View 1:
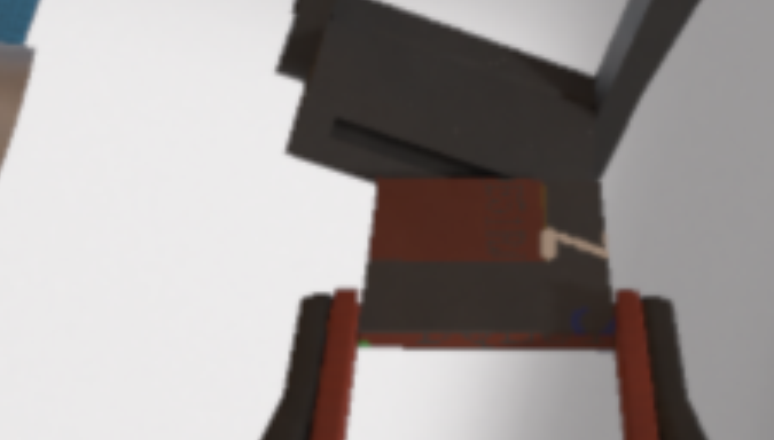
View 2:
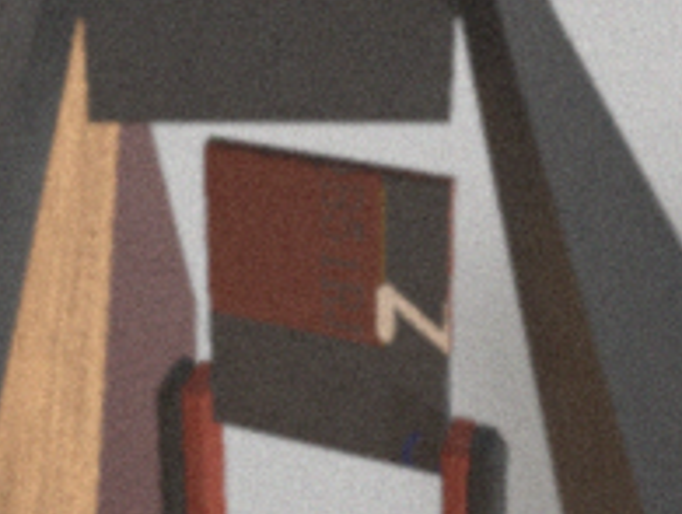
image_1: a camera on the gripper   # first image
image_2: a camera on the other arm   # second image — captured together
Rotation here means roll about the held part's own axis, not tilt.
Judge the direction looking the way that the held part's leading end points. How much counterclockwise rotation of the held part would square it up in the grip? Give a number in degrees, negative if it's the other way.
0

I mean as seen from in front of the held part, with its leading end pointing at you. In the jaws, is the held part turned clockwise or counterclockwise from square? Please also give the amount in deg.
0°
